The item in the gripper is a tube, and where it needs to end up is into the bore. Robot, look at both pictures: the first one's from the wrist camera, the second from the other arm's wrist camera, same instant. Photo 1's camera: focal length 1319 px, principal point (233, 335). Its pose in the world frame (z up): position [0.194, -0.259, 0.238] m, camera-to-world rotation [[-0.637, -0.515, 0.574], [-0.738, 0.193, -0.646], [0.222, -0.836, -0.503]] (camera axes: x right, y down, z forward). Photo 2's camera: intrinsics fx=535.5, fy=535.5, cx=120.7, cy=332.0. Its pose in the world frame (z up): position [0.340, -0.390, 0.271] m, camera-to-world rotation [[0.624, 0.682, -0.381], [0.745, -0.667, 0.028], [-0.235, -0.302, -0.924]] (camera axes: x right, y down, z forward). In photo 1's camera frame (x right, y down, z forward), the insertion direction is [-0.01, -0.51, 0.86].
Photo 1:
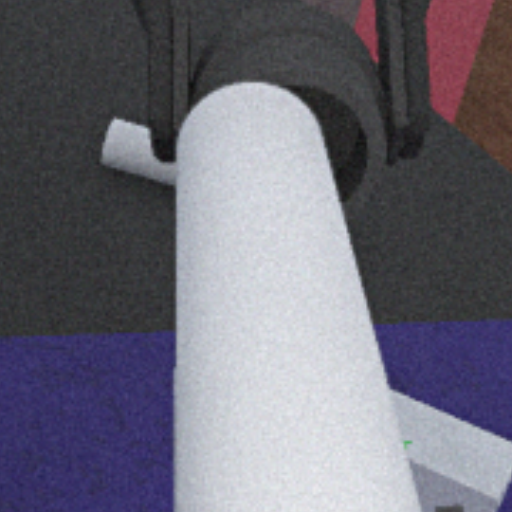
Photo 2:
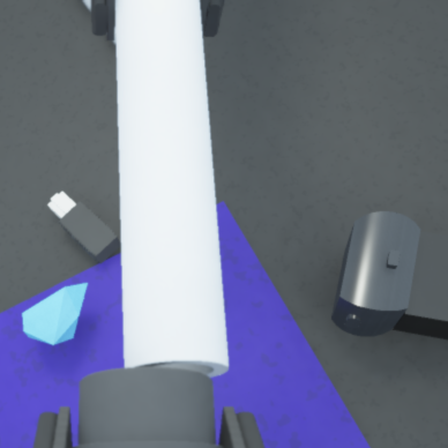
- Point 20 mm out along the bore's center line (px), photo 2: (144, 289)
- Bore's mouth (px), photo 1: (292, 156)
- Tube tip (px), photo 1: (250, 153)
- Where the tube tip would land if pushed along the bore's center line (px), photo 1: (249, 148)

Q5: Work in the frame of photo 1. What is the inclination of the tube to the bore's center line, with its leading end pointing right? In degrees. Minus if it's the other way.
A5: -1.4
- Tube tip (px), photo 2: (176, 371)
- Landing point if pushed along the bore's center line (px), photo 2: (176, 380)
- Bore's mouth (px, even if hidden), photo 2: (145, 382)
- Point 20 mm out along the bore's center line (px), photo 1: (300, 218)

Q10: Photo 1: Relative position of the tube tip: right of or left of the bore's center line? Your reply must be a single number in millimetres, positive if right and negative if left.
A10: -5.9

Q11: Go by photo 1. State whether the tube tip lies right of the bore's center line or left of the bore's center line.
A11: Left
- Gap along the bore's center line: 1.8 mm
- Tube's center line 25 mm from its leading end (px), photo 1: (259, 228)

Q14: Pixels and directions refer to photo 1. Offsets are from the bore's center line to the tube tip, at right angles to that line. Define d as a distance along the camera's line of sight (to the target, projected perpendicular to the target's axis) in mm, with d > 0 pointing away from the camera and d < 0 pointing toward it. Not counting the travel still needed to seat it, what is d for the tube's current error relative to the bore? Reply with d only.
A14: -1.9

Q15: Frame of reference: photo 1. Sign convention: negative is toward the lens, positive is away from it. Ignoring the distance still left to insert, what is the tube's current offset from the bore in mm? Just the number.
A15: -1.9

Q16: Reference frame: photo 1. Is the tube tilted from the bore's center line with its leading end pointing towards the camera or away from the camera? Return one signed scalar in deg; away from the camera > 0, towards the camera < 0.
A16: 1.5

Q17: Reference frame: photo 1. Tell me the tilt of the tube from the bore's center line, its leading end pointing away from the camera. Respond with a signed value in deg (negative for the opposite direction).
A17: 1.5
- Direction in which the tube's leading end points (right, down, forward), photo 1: [-0.04, -0.49, 0.87]
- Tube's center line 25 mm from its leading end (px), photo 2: (170, 255)
